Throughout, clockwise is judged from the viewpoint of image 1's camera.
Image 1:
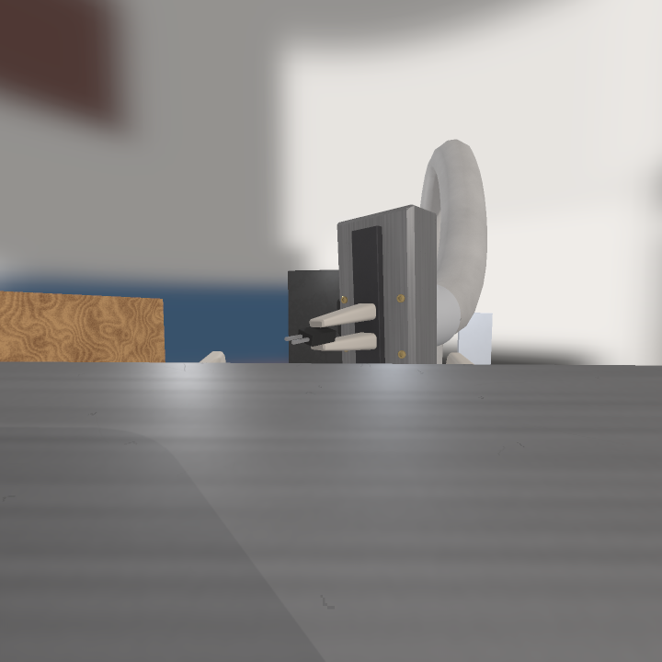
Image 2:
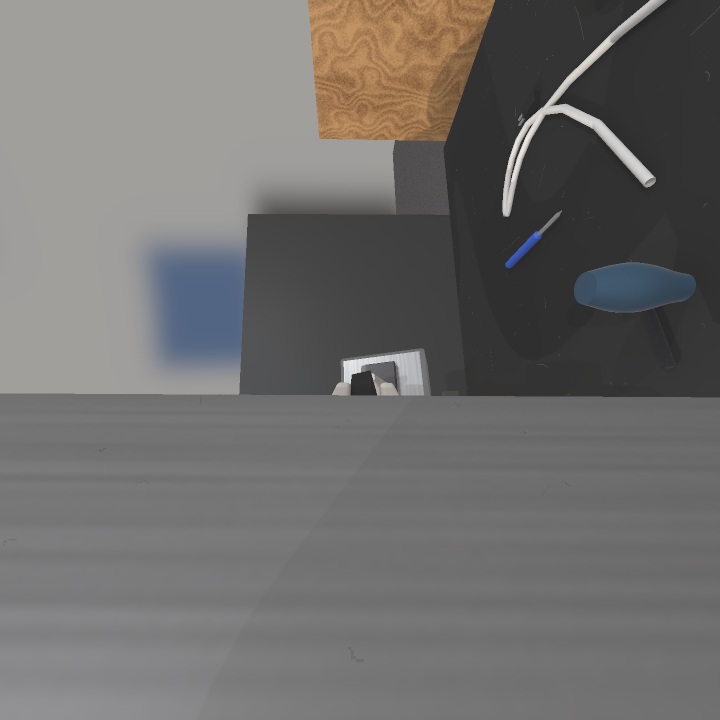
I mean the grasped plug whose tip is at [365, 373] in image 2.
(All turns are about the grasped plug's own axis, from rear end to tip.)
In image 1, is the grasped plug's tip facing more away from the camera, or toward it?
Toward
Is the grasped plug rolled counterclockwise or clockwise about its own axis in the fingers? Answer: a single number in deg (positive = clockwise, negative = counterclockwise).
15
